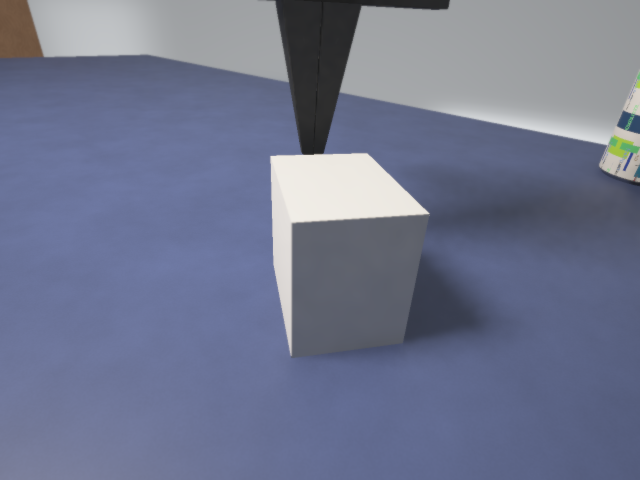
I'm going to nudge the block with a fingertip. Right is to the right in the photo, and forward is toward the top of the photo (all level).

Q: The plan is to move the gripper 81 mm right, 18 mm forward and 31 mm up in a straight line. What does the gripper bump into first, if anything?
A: Nothing
